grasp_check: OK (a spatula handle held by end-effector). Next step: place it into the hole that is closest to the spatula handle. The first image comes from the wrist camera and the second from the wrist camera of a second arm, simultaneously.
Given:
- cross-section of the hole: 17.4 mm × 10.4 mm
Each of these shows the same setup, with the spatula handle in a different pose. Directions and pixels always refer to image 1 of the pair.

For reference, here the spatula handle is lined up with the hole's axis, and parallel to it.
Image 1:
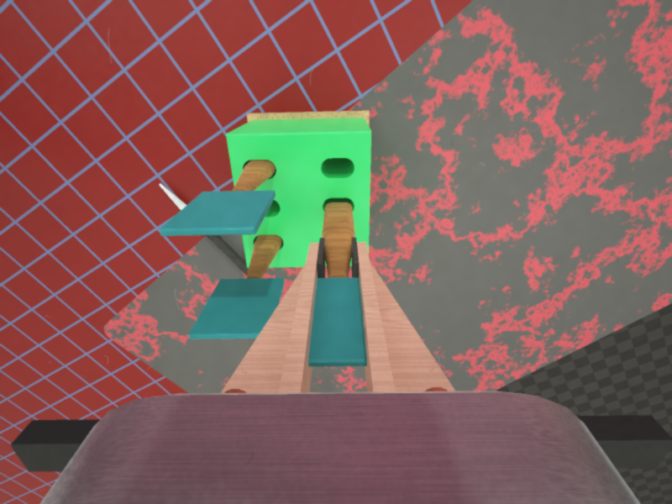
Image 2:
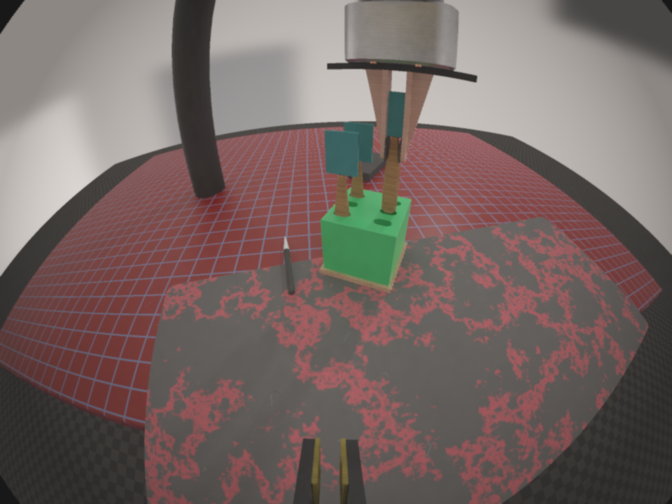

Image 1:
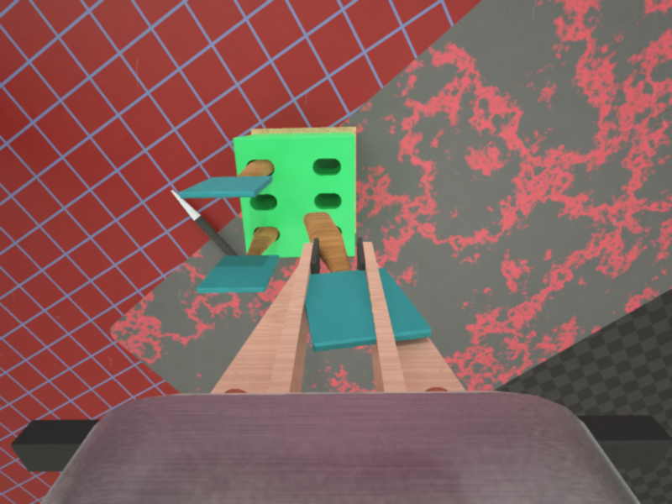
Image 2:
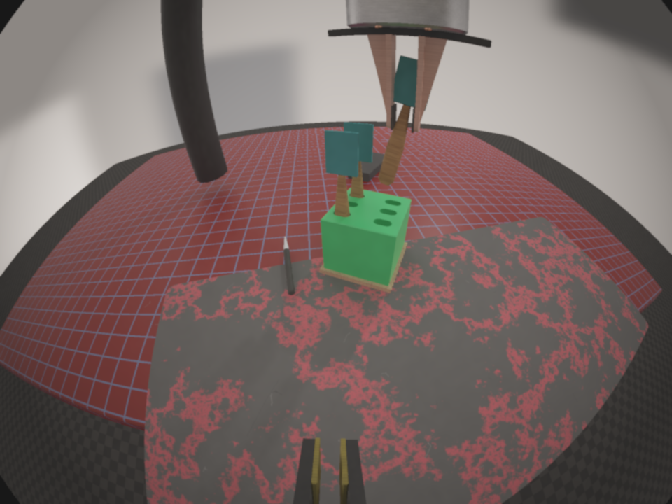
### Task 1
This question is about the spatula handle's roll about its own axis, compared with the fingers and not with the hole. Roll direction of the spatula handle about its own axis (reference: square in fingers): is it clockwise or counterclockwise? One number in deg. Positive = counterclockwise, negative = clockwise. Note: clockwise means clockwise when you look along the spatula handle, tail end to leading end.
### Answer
0

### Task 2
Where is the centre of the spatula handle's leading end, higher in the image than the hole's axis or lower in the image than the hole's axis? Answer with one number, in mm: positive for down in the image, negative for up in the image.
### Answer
+2.1

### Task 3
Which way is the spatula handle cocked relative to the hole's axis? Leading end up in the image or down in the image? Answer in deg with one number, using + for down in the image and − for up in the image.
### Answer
0

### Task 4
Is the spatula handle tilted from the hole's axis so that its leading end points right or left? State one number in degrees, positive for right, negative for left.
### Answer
-11

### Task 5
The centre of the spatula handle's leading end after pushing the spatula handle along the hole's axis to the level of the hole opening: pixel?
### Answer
[319, 204]

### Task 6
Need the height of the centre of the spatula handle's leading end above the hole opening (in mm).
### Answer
30.8

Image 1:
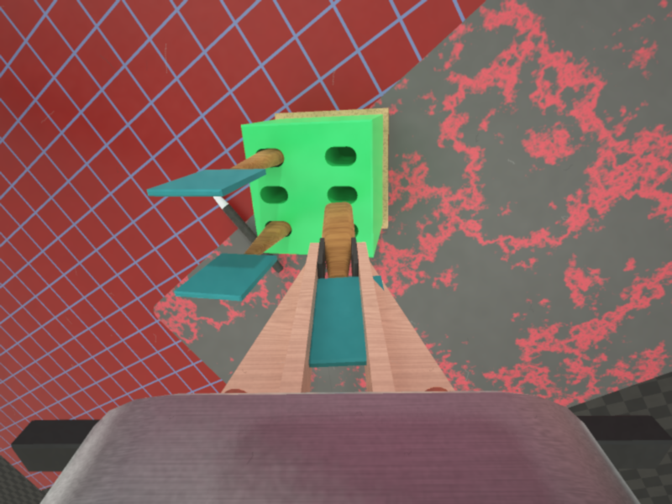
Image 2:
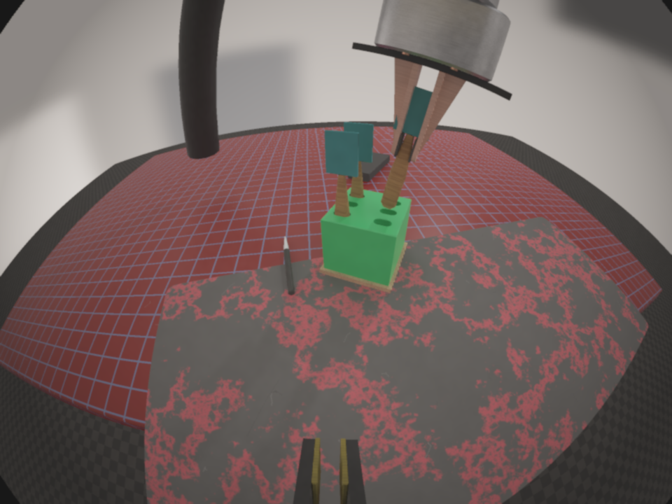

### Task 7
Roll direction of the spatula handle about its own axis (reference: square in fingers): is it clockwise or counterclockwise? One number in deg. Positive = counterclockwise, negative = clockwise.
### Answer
+3

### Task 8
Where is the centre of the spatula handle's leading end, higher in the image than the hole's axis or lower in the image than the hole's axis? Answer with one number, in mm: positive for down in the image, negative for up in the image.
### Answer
+4.5

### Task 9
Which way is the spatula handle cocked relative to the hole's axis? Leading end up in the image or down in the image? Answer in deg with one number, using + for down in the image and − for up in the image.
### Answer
-3

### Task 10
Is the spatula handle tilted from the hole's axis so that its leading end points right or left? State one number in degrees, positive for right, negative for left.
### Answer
-12

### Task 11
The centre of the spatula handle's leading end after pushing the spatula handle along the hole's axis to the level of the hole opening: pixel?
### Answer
[341, 203]

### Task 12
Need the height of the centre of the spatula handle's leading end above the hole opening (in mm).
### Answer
7.9

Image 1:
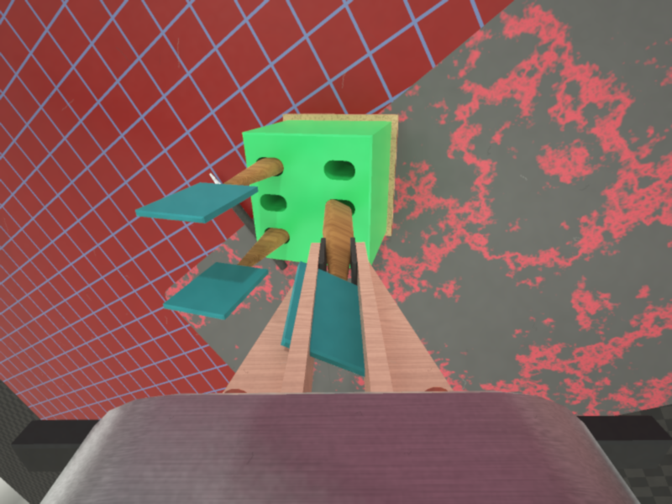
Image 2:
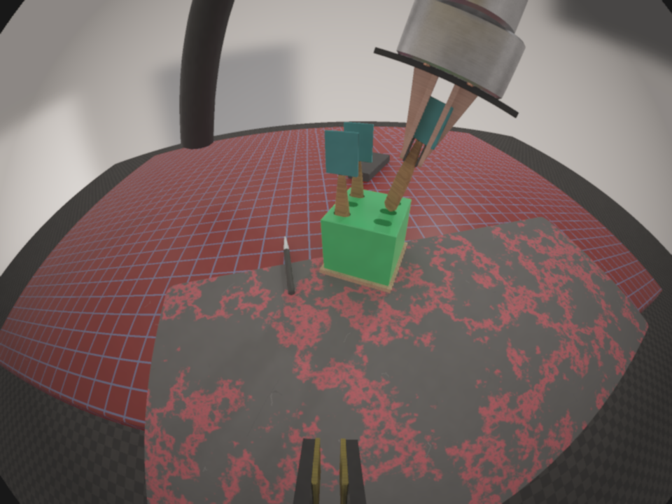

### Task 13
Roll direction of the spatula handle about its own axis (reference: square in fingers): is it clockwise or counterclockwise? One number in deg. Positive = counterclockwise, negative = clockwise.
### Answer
-28

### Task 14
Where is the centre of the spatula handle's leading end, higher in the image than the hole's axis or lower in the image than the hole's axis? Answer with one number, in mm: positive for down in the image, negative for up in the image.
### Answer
-1.8

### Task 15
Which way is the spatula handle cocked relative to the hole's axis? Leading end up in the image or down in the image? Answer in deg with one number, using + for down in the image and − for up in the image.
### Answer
0

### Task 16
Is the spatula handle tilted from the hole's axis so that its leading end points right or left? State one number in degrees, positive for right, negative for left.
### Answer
-16

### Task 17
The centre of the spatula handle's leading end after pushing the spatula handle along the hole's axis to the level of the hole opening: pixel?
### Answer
[339, 205]

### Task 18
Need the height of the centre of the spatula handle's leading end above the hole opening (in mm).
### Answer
2.6
